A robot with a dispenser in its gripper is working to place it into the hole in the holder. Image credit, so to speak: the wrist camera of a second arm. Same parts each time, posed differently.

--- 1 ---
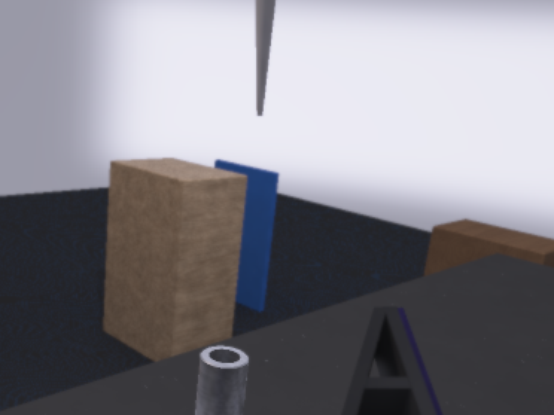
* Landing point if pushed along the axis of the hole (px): (235, 352)
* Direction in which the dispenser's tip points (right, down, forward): [-0.02, 0.94, 0.35]

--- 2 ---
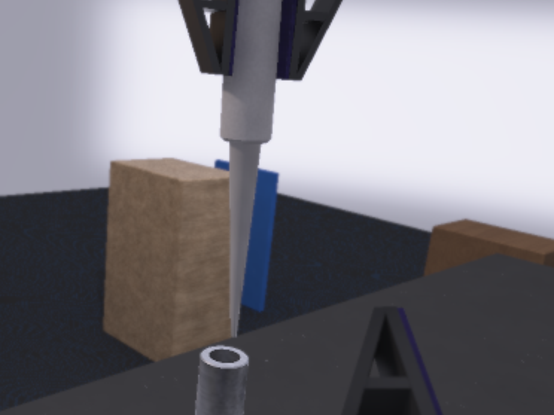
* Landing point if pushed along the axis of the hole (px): (230, 367)
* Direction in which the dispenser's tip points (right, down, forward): [-0.04, 0.96, 0.28]

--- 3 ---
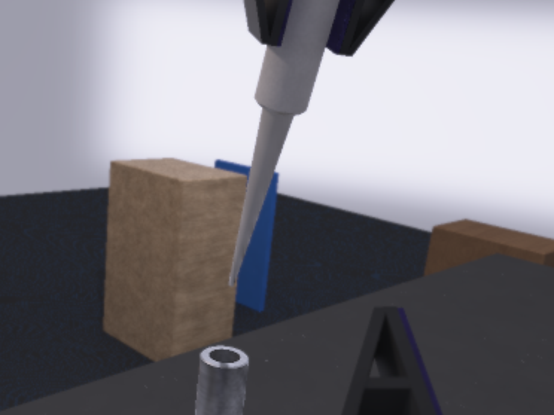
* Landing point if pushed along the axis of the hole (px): (224, 353)
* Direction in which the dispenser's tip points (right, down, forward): [-0.19, 0.84, 0.52]

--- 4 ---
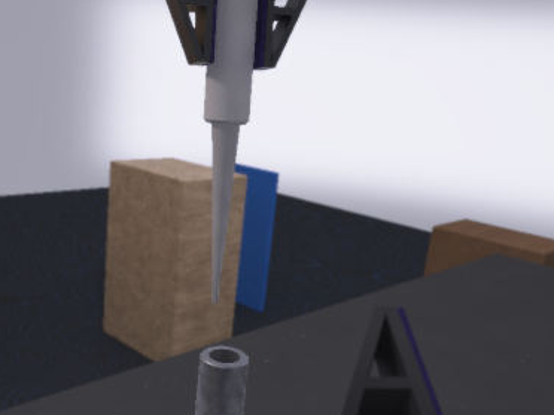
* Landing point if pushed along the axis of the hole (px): (211, 338)
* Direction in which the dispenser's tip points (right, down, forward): [-0.05, 0.97, 0.22]

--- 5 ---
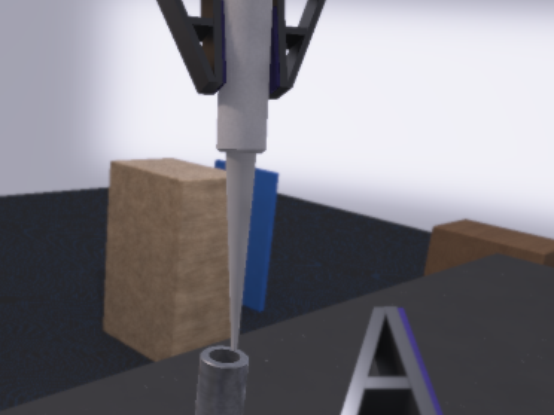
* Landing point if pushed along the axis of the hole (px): (232, 370)
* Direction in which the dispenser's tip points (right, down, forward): [-0.02, 0.99, 0.15]

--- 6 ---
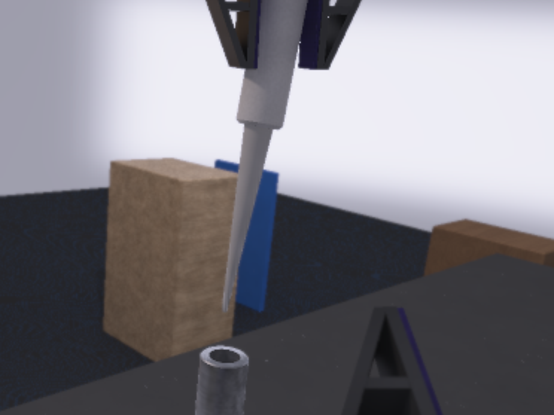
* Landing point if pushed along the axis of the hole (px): (220, 350)
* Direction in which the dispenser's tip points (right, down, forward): [-0.17, 0.97, 0.19]
